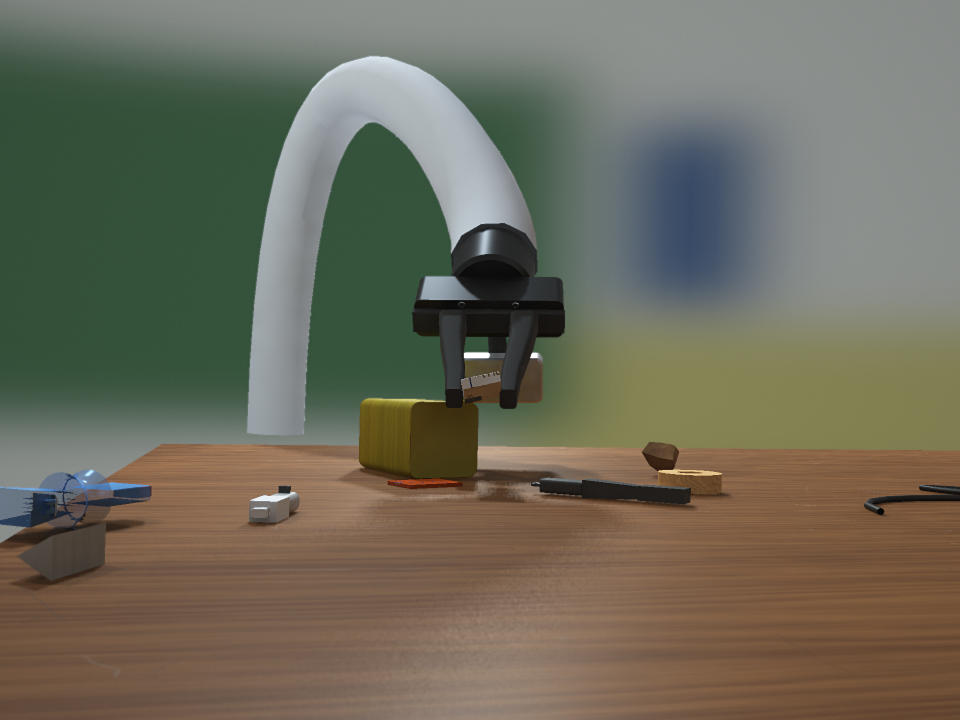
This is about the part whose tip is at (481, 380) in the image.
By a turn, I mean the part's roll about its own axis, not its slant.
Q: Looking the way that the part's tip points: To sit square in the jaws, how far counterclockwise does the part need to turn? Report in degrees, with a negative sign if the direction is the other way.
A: 13.5
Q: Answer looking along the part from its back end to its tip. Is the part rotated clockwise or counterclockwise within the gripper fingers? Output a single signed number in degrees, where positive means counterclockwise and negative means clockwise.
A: -13.5
